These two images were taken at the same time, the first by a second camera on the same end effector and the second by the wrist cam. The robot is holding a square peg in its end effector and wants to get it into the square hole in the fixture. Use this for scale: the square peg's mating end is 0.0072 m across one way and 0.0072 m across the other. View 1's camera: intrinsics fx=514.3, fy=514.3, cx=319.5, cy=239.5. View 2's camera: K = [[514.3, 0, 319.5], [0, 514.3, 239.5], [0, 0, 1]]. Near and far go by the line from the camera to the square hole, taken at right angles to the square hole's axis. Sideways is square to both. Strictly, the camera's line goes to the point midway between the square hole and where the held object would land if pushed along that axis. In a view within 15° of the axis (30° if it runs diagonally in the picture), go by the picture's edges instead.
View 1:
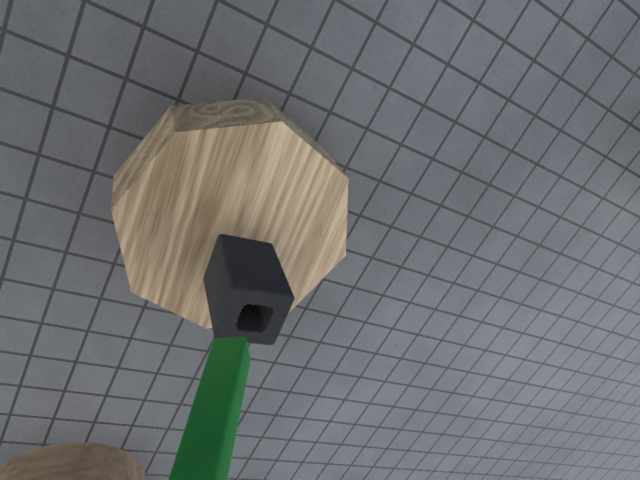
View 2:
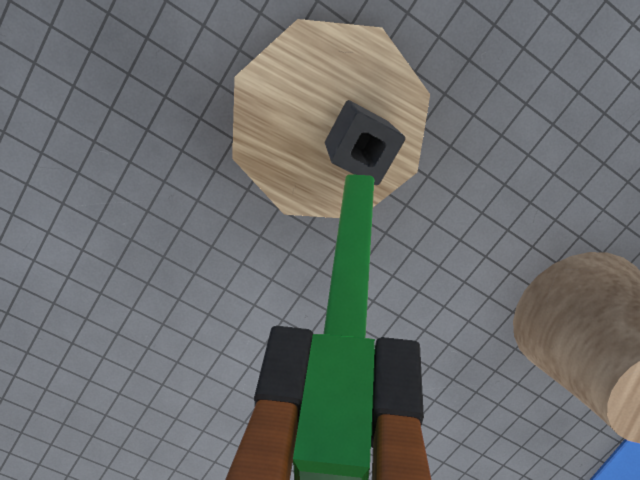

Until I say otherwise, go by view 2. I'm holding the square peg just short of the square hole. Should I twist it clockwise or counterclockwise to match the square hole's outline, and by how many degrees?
Clockwise, 27 degrees.

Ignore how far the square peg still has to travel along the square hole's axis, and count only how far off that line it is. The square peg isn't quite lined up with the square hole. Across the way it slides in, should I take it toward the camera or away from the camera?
toward

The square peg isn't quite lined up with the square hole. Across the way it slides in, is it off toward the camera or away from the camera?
away

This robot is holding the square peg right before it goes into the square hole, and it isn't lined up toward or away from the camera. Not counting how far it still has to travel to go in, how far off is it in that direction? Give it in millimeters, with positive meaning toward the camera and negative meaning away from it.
-4 mm

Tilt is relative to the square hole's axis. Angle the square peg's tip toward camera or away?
away

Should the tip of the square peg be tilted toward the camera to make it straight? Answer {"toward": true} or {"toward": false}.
{"toward": false}

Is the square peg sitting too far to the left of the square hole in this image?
Yes

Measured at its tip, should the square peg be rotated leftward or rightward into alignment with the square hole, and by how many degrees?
Leftward, 17°
